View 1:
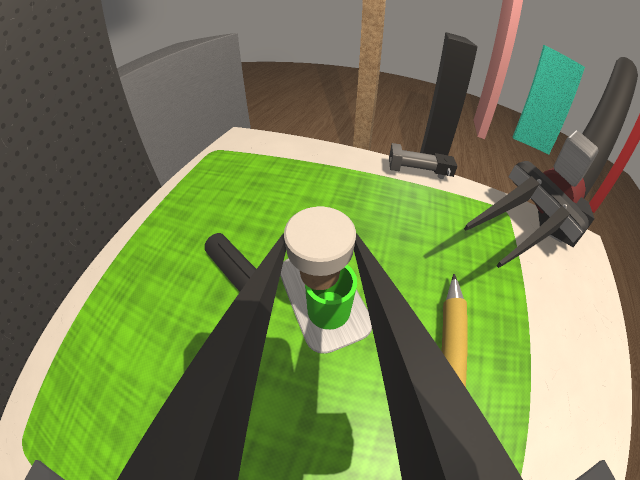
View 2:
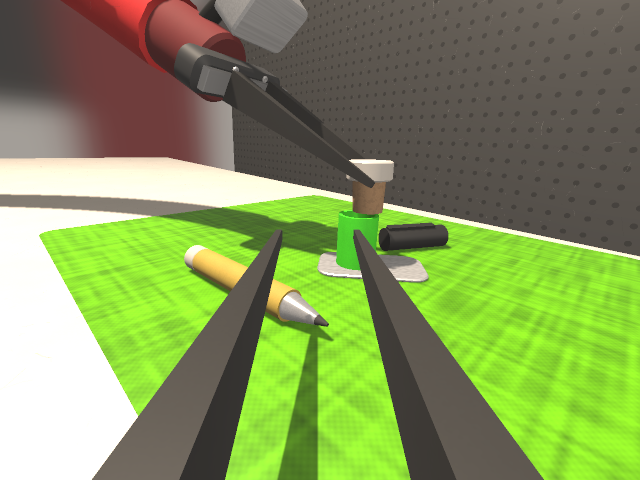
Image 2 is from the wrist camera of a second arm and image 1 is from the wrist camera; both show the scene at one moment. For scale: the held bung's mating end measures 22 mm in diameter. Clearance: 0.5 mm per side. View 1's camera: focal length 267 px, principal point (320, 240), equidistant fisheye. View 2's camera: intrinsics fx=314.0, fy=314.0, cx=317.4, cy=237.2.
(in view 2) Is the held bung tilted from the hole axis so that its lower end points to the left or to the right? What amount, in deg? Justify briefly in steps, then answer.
Lower end at (367, 211)
30 mm back along its center line: (370, 166)
If it were straight, that would be at (371, 167)
The difference has a component of 1.0 px to the left
At about 1.52 px/mm, that's 1.0 / 1.52 = 0.7 mm
Its rear end leans asin(0.7 / 30) = 1° that way, so its lower end points to the right
So: right, 1°
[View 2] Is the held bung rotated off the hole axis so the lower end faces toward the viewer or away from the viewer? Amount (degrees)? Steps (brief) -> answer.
If it were straight, the held bung would be seen about 78° from end-on
It's seen about 78° from end-on
Its rear end leans 78 - 78 = 0°
So: 0°
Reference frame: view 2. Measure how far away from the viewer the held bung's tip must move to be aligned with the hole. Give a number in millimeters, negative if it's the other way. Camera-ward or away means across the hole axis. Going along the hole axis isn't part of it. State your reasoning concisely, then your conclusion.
View 2: lower end at (367, 211), hole at (358, 214)
View 1: lower end at (319, 272), hole at (331, 280)
Let g be the gap along the axis, d the offset away from view 2's camera, and s the offset to the right in view 2
s ≈ 5.6 mm
In view 2 it looks 2.6 mm out along the axis: 0.98 g + 0.22 d = 2.6
In view 1 it looks -6.1 mm across the axis (right is positive): -0.92 d - 0.39 s = -6.1
Solving: g = 1.7 mm, d = 4.3 mm
So: -4.3
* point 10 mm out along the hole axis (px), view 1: (331, 270)
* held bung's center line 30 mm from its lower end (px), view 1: (320, 236)
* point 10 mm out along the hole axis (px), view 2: (359, 199)
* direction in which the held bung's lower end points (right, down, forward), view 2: [-0.01, 0.96, 0.29]
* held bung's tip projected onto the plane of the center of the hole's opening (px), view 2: (367, 213)
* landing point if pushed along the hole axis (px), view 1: (319, 274)
